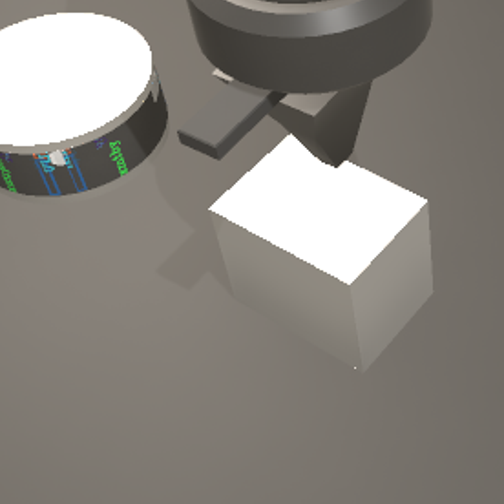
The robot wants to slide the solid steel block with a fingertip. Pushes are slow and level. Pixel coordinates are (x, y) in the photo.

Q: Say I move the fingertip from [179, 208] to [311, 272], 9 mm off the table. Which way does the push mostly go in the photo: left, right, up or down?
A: right

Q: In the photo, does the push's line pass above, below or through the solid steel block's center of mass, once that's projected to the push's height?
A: Through it

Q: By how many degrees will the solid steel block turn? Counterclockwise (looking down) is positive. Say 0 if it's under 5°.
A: 0
